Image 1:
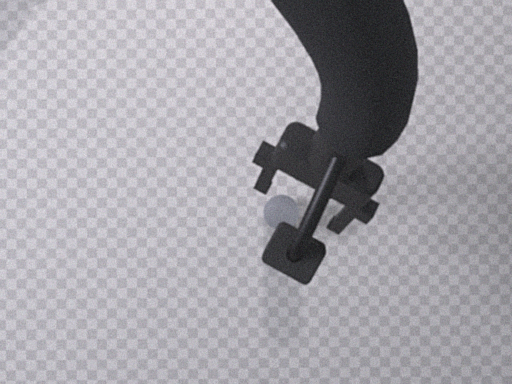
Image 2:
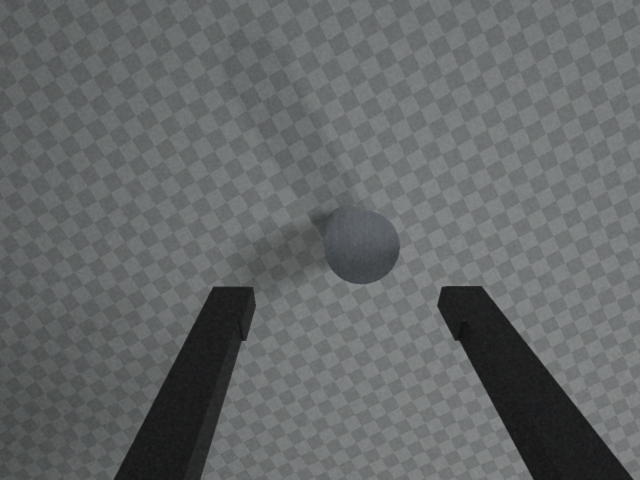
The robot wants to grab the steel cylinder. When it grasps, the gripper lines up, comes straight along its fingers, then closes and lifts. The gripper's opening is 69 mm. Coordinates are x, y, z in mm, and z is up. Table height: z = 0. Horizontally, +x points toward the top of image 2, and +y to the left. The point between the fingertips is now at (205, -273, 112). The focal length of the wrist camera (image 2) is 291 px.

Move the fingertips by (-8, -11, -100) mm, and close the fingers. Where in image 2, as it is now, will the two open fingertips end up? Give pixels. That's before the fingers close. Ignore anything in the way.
(301, 259) and (397, 259)

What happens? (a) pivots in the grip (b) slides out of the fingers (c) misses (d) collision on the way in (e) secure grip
b
